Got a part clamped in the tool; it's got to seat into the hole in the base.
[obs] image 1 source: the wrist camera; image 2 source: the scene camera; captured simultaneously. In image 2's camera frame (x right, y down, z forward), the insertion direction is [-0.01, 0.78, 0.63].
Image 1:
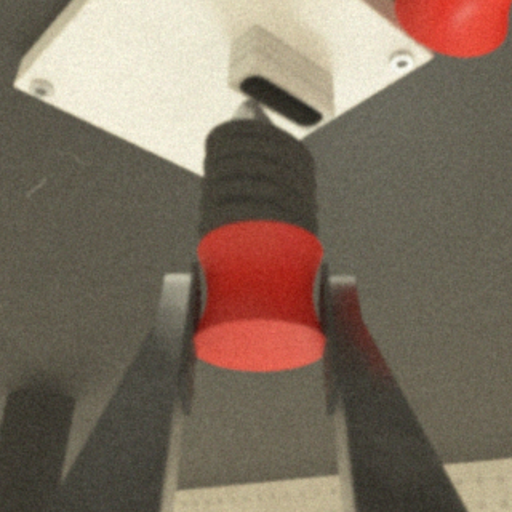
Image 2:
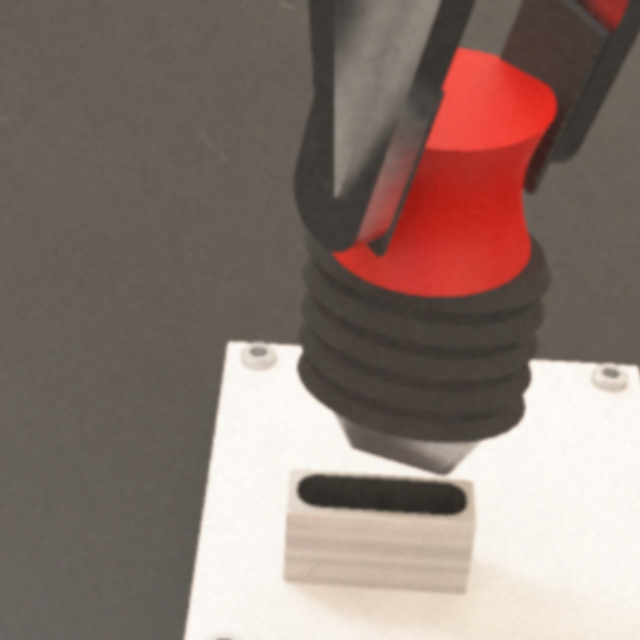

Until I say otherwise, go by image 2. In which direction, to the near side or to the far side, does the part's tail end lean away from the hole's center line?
near side
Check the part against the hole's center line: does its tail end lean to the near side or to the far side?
near side
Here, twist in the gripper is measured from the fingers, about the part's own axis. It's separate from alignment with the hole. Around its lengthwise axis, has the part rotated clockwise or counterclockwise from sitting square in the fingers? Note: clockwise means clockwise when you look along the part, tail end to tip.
counterclockwise
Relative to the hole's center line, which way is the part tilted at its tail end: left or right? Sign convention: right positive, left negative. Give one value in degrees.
+1
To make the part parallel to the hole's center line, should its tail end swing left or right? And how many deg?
left, 1 deg
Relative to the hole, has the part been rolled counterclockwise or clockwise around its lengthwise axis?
clockwise
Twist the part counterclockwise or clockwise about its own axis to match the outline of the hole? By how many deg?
counterclockwise, 20 deg
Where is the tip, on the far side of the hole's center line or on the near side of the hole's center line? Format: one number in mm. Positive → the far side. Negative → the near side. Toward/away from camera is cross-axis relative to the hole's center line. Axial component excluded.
+4.6
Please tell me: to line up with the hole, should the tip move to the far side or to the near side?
near side
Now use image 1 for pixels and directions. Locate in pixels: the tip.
(261,120)
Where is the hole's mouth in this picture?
(282,102)
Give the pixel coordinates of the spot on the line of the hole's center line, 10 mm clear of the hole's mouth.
(281,137)
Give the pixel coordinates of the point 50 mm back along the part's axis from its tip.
(259,325)
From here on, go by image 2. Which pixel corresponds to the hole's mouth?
(381,494)
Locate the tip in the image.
(401,453)
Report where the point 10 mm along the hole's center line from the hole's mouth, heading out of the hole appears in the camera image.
(387,436)
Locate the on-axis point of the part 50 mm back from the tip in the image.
(442,128)
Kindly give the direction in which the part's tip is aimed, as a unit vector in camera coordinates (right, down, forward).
[-0.02, 0.75, 0.66]
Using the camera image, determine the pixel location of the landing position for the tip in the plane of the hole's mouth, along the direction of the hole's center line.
(398,475)
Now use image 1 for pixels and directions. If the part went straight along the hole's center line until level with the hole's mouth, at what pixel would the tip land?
(262,106)
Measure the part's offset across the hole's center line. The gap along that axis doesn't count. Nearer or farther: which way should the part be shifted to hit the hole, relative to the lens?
Nearer
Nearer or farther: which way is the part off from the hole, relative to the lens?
Farther
